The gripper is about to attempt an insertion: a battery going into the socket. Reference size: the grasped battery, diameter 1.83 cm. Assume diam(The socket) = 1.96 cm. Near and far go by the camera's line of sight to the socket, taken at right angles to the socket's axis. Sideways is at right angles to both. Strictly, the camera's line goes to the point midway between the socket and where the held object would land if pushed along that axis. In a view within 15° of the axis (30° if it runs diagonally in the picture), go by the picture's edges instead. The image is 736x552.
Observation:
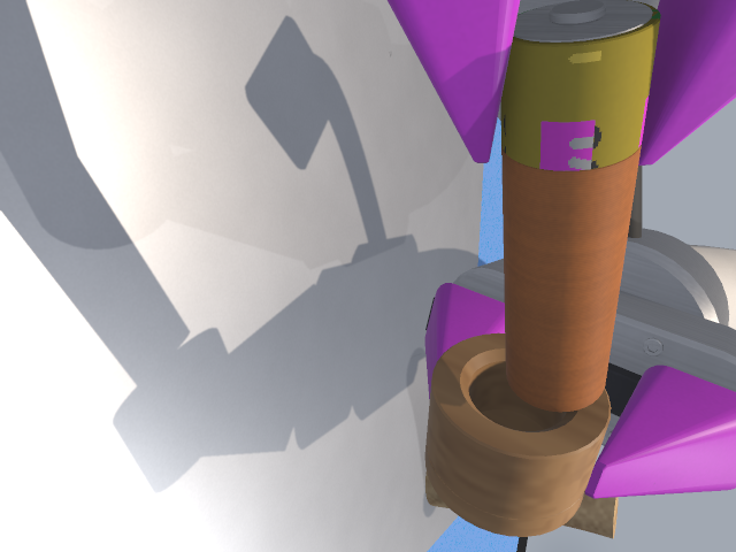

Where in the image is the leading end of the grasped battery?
[554, 374]
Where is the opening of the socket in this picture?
[518, 386]
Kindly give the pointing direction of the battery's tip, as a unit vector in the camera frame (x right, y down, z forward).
[0.17, 0.78, 0.61]
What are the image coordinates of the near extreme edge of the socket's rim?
[509, 421]
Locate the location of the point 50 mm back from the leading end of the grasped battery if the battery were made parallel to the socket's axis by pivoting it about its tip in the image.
[619, 117]
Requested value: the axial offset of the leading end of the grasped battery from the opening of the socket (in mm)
4.4 mm
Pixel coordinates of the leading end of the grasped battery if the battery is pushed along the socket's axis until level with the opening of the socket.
[550, 391]
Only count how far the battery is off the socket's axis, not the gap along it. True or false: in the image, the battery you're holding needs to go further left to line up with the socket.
True
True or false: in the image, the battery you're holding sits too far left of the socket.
False
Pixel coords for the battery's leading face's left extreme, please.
[507, 365]
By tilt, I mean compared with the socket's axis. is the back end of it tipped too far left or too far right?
left
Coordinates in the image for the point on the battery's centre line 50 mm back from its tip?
[569, 133]
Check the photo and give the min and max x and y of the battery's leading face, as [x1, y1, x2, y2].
[506, 341, 605, 413]
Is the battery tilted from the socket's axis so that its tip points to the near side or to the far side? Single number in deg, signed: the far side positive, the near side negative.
9
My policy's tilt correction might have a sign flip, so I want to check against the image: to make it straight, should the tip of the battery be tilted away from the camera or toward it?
The tip should be tilted toward the camera.
